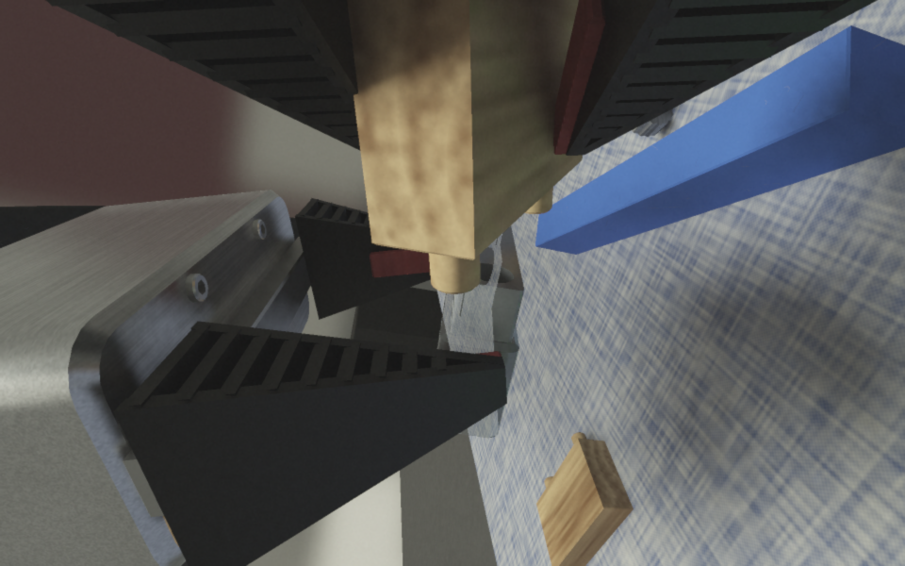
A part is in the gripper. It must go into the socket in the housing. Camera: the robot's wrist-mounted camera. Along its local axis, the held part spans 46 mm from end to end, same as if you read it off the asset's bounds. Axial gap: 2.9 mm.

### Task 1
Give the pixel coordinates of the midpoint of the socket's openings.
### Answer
(488, 235)

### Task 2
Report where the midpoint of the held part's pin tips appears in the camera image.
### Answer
(502, 240)

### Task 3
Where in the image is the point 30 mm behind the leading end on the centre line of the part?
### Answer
(503, 64)

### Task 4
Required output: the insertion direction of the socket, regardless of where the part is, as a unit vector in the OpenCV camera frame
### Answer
[-0.15, 0.90, 0.42]

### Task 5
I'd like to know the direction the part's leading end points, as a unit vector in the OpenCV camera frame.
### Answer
[0.04, 0.89, 0.45]

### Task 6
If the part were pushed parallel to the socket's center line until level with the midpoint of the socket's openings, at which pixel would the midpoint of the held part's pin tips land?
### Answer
(499, 254)

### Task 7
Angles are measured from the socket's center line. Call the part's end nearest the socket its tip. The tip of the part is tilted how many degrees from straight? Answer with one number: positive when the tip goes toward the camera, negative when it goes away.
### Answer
-3°

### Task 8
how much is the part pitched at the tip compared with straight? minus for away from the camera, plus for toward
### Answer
-3°

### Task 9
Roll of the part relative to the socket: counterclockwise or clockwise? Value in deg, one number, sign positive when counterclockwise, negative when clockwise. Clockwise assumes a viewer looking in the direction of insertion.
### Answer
-23

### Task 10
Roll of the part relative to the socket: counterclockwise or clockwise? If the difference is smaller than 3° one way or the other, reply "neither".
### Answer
clockwise

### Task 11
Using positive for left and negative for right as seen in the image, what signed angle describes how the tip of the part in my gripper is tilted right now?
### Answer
-11°

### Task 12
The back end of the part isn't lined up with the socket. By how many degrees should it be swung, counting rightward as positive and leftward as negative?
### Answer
+11°

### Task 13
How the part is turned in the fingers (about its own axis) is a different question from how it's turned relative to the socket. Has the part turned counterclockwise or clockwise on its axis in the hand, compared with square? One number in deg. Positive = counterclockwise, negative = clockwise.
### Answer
-23

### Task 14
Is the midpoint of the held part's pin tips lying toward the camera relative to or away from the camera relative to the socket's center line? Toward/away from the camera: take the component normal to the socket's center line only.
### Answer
toward
